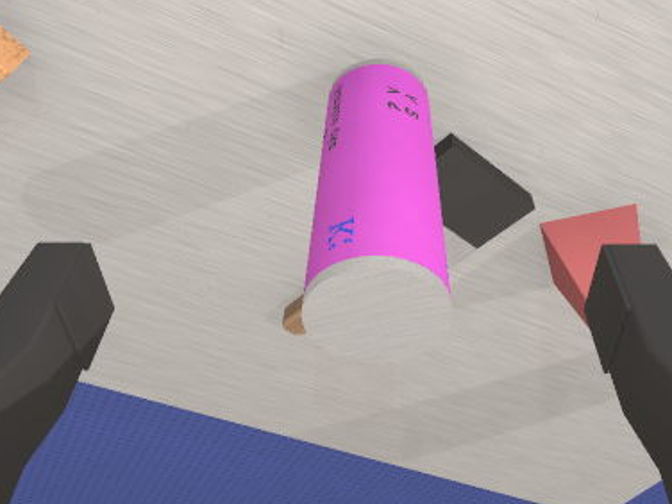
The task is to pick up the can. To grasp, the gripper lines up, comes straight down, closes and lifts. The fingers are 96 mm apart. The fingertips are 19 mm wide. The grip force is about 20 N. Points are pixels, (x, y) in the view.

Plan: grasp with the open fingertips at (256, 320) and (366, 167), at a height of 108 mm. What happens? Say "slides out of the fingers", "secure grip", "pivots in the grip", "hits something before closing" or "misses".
slides out of the fingers
